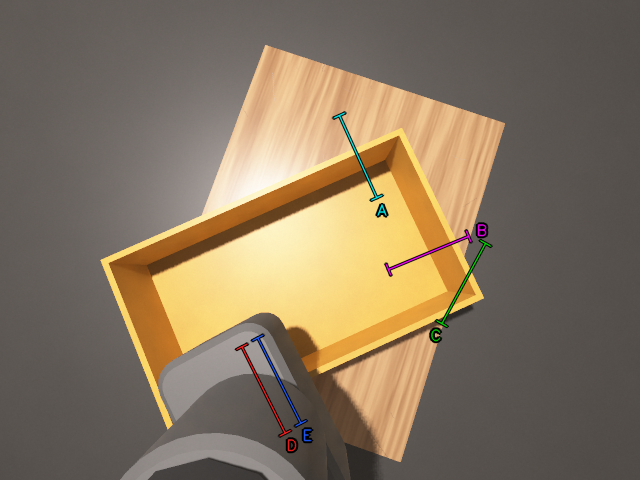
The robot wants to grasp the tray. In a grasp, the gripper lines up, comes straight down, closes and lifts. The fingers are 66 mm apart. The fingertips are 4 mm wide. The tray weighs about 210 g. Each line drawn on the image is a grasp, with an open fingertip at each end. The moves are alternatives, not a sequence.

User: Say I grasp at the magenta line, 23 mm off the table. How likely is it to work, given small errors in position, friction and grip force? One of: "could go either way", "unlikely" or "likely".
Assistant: likely

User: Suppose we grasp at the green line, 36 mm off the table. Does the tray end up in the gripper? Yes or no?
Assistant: No

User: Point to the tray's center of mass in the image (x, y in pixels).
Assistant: (295, 278)
